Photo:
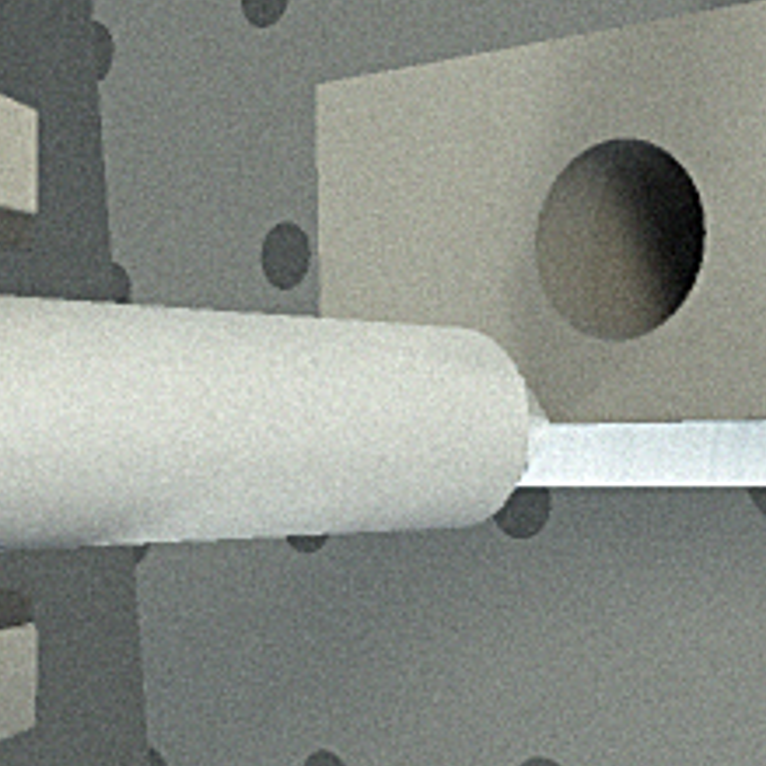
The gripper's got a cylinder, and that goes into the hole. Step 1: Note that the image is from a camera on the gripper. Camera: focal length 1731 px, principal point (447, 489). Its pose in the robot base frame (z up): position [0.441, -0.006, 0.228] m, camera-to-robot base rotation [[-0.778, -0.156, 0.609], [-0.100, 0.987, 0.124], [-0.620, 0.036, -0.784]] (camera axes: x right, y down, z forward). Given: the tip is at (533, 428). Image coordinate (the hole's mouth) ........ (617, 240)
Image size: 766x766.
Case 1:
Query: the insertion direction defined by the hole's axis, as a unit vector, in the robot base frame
[0.00, 0.00, -1.00]

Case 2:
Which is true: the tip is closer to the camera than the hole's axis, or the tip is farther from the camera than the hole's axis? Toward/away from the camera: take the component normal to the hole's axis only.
Farther

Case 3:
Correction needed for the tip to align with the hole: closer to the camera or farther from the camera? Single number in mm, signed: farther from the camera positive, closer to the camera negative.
-7

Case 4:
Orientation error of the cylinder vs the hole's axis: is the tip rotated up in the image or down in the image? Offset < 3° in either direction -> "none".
none

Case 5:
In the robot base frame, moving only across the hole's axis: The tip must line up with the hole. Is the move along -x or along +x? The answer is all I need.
-x

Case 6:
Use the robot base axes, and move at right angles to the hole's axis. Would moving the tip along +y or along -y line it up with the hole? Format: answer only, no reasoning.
-y

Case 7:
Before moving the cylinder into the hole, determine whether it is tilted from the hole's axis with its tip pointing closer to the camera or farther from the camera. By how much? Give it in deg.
Closer, 6°

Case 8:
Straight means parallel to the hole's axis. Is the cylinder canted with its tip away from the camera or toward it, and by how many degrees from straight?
Tip toward the camera, 6°

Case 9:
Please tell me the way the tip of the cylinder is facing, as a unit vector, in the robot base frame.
[-0.10, 0.00, -1.00]

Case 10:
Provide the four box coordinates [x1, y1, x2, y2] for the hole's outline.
[535, 138, 705, 340]

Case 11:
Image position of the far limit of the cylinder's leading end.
(517, 426)

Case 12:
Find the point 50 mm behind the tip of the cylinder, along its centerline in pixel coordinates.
(80, 423)

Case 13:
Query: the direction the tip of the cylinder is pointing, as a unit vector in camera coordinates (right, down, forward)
[0.69, -0.02, 0.72]

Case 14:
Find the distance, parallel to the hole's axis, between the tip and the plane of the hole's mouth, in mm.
2 mm

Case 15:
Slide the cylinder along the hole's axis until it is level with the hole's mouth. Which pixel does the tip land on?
(544, 428)

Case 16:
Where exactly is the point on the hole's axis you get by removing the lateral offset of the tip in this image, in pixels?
(606, 238)
